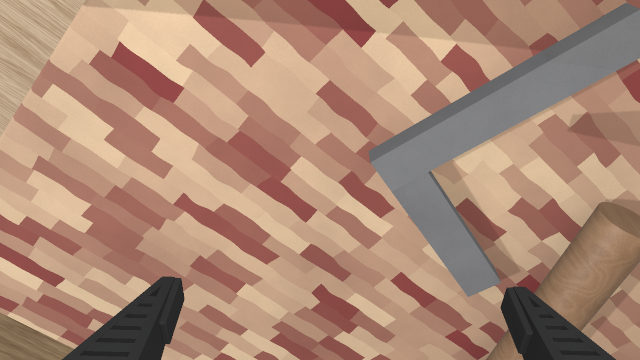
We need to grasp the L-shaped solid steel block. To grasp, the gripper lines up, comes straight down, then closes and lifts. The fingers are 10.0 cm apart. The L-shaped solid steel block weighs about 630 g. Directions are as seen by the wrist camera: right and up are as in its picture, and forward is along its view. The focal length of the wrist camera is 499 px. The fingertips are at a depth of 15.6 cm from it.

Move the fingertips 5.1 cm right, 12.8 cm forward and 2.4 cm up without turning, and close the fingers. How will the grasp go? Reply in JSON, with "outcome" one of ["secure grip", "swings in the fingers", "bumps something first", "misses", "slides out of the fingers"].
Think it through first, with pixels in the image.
Open fingertips: [334, 197] and [509, 202]
Their height above the table: 2.1 cm
Way in: clear.
Between the pads: nothing. They close 0.8 cm short of it.
Answer: {"outcome": "misses"}

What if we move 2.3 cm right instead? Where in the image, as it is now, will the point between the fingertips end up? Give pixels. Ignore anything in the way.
[418, 292]

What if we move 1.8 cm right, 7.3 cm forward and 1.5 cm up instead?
[374, 223]

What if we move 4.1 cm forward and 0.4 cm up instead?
[338, 259]
